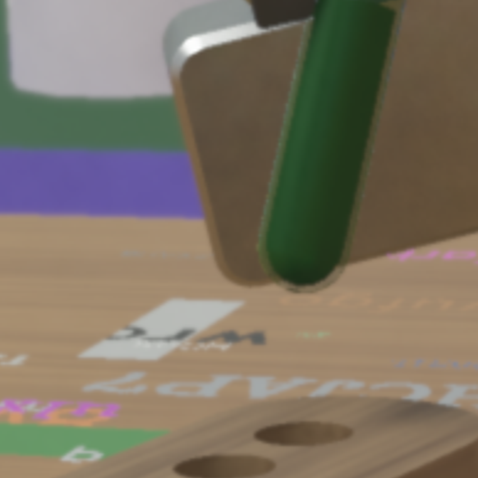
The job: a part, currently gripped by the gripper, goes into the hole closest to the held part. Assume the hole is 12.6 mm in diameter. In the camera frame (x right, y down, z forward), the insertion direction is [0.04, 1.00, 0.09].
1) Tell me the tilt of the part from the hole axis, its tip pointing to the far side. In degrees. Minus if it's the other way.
0

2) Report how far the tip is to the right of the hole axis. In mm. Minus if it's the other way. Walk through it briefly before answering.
Tip at [294, 290], hole at [303, 433]
Gap along the axis ≈ 17.8 mm
Pushed straight in, it lands at [299, 430]
Its miss has a component of 3.9 px left
Scale that way ≈ 7.98 px/mm
Offset = 3.9 / 7.98 = 0.5 mm
Final answer: -0.5

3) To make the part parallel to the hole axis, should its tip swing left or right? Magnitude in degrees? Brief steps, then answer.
Tip at [294, 290]
30 mm back along its center line: [345, 58]
If it were straight, that would be at [285, 53]
The difference has a component of 59.5 px right
At about 8.04 px/mm, that's 59.5 / 8.04 = 7.4 mm
Its top leans asin(7.4 / 30) = 14° that way, so its tip points left
Final answer: Right, 14°
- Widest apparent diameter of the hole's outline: 100 px
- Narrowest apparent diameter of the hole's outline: 24 px
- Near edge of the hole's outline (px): [303, 446]
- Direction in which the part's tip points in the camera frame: [-0.21, 0.97, 0.09]
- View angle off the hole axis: 76°
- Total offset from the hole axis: 2.0 mm
